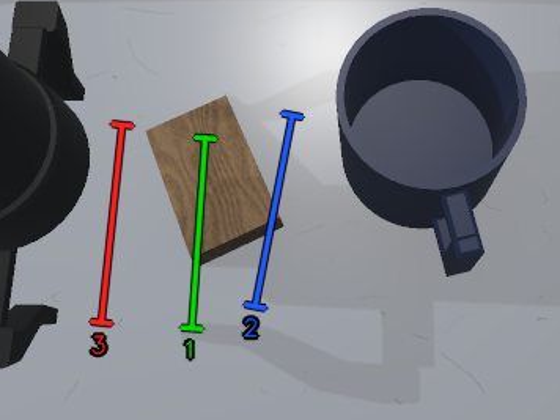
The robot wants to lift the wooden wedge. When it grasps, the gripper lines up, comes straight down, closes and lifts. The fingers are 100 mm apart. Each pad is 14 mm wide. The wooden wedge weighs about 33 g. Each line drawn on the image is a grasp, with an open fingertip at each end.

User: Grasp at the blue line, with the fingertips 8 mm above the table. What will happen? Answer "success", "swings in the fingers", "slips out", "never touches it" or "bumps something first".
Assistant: slips out
